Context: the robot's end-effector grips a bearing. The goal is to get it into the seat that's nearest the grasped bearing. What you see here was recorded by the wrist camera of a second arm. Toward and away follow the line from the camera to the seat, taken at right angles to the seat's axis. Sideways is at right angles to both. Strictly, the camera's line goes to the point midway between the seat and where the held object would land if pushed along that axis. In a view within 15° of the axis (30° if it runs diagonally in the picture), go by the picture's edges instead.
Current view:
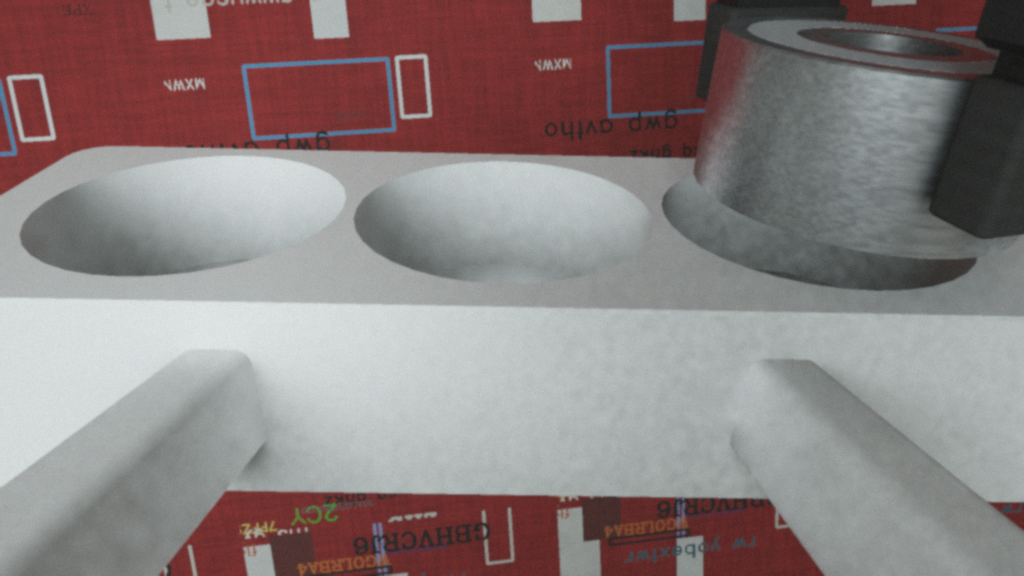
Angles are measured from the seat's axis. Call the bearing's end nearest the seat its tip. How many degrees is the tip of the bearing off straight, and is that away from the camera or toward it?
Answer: 2°, toward the camera
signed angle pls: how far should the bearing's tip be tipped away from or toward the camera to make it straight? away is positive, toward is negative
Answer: +2°
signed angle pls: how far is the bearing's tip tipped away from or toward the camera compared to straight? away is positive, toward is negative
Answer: -2°
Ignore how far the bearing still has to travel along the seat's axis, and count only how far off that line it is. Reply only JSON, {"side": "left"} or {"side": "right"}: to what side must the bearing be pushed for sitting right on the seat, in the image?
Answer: {"side": "left"}
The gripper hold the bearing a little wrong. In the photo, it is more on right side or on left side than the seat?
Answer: Right side
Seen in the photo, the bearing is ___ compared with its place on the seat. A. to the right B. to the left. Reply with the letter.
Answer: A
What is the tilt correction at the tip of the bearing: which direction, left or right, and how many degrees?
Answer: Right, 2°
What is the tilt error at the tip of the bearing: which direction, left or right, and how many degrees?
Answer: Left, 2°
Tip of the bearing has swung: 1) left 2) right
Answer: 1
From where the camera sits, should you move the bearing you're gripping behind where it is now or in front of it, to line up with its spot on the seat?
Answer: Behind
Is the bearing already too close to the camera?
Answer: Yes
